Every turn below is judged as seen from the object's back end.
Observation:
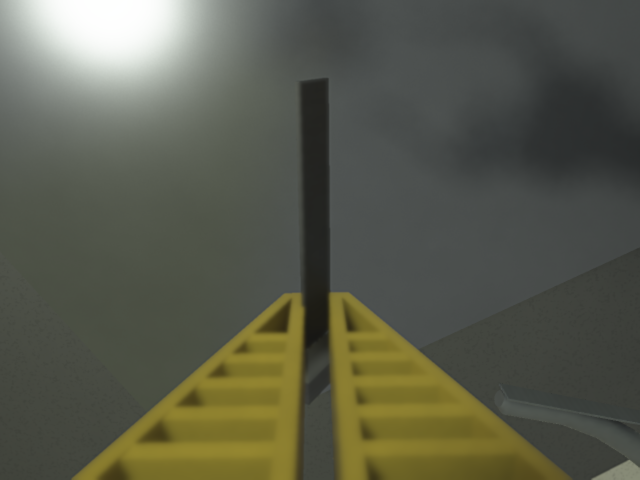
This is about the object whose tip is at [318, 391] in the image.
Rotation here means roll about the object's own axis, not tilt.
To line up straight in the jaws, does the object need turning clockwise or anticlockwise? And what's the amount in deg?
anticlockwise, 32°
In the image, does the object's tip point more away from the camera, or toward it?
away
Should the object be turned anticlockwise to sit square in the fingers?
yes
